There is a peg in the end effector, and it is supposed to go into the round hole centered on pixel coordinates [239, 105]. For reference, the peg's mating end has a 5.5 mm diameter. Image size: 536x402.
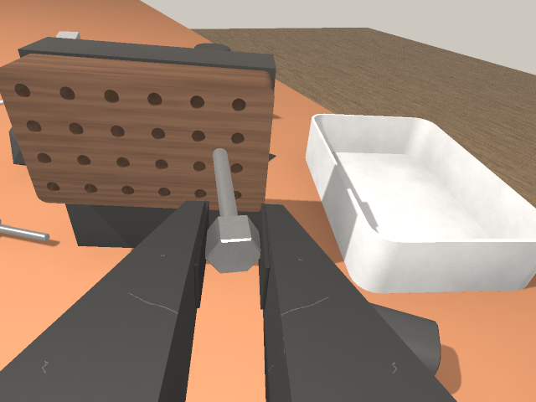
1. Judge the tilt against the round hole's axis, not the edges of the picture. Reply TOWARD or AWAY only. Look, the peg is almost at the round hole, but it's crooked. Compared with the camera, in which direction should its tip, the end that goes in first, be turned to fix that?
AWAY

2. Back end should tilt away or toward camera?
toward

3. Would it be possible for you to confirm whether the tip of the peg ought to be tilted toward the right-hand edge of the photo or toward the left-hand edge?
It ought to be tilted toward the right-hand edge.

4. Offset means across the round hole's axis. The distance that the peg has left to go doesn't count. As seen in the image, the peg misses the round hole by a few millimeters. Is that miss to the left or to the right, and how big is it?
To the left, 5.5 mm

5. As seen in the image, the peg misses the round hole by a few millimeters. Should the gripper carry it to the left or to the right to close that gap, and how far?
To the right, 5.5 mm

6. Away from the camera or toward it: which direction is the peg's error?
Away from the camera.

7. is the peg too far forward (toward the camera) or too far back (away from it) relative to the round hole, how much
too far back, 5.2 mm
